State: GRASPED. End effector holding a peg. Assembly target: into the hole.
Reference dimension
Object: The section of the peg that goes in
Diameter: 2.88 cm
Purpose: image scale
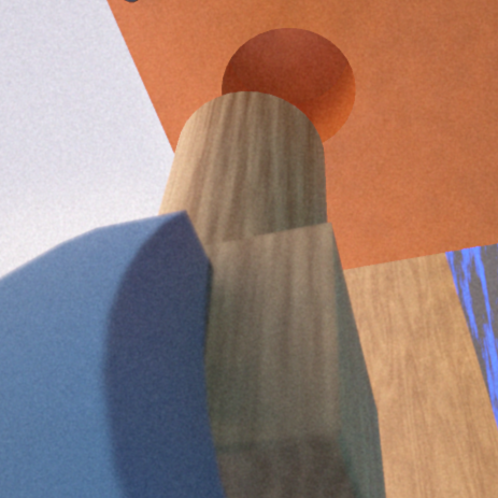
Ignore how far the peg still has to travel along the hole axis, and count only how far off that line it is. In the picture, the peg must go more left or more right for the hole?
More right
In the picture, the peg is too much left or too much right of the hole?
Too much left
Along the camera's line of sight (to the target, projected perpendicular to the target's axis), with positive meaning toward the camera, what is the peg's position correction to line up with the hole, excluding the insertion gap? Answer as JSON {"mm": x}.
{"mm": 1.9}
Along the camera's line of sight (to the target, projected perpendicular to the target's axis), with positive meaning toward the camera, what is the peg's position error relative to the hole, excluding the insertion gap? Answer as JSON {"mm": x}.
{"mm": -1.9}
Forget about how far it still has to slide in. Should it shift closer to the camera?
Yes
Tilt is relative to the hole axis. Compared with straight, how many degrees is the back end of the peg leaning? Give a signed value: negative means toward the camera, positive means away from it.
-4°
